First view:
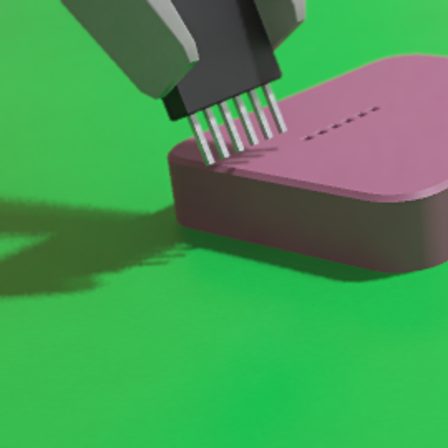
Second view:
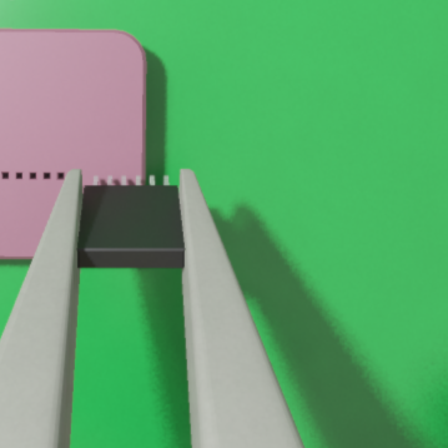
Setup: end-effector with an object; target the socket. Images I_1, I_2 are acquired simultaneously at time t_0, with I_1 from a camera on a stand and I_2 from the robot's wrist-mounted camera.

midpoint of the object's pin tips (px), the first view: (247, 147)
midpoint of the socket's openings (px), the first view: (341, 123)
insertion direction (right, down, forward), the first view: [0.12, 0.89, 0.44]
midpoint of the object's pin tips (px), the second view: (131, 178)
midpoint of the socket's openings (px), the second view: (40, 176)
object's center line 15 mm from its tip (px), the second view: (131, 217)
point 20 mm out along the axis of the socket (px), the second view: (26, 186)
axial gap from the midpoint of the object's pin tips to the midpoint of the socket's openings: 1.9 mm
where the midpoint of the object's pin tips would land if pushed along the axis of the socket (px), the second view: (131, 177)
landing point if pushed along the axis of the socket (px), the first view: (249, 163)
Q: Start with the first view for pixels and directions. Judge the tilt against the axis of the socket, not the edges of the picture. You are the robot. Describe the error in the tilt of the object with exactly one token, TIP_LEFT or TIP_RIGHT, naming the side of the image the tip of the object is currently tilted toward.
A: TIP_RIGHT
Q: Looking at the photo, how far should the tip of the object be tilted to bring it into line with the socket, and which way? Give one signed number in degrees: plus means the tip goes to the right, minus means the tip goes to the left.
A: -15°
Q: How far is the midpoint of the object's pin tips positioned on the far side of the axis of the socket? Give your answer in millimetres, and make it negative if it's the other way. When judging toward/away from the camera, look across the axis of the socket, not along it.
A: -11.8
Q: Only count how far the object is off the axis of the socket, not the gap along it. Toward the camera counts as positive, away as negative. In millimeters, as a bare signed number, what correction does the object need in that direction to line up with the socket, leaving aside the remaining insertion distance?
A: -11.8
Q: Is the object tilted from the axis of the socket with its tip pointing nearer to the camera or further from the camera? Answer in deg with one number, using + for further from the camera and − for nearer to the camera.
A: -15
